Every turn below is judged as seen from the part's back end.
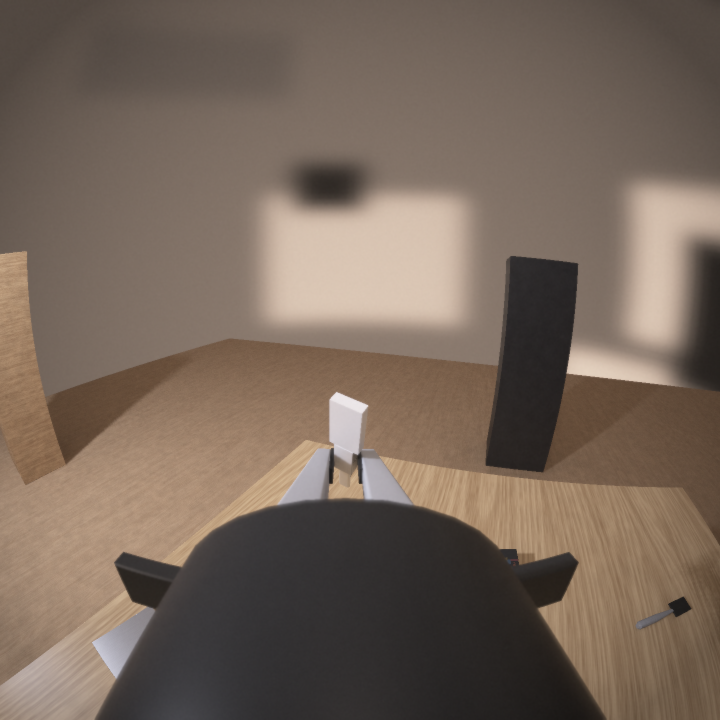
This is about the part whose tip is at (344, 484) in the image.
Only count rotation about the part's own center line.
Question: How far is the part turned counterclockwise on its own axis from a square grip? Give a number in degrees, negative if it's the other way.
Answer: -30

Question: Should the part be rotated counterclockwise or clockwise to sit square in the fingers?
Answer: Counterclockwise
